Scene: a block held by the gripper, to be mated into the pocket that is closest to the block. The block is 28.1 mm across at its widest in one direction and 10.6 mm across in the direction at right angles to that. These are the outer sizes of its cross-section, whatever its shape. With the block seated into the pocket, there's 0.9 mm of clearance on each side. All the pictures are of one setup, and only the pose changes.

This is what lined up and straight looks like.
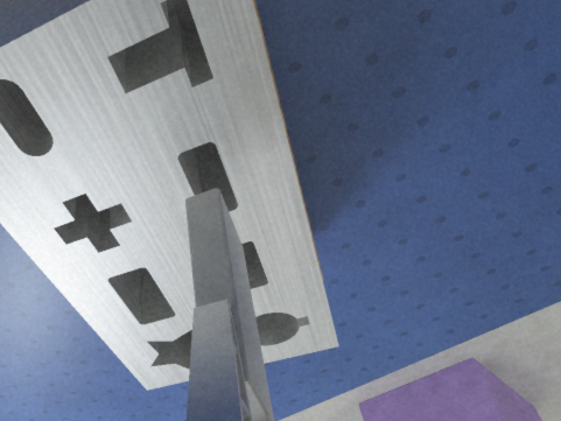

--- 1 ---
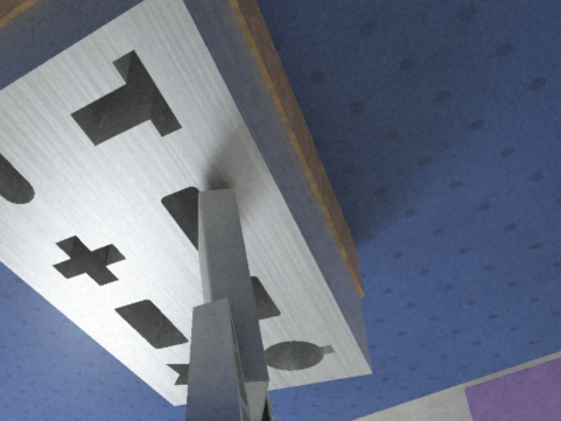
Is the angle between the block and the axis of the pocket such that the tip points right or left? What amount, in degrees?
left, 6°
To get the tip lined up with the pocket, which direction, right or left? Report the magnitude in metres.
left, 0.005 m
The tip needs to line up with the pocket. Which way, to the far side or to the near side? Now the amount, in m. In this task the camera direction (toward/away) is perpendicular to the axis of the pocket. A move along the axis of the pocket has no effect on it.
far side, 0.002 m
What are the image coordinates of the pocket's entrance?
(198, 223)

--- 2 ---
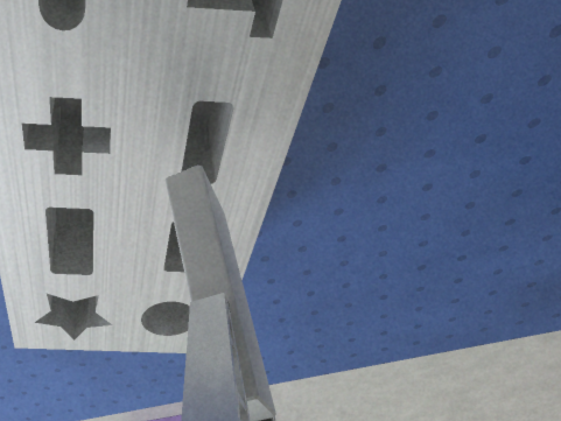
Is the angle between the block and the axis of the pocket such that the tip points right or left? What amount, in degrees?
left, 5°
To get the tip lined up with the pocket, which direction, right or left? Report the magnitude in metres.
right, 0.005 m
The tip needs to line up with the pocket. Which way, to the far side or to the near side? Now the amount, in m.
far side, 0.002 m
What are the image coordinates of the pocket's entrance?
(205, 145)
